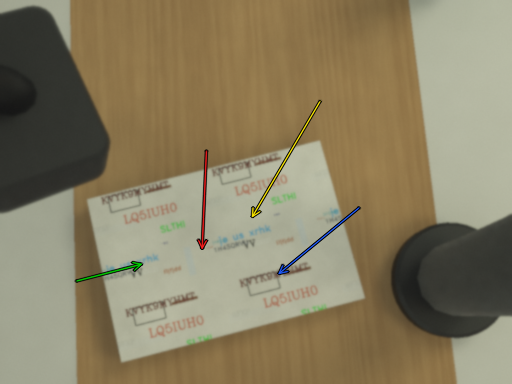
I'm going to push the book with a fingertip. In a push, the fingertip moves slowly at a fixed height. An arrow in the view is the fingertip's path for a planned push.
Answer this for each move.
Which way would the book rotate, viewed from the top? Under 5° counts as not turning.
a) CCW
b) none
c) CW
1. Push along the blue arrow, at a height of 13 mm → c
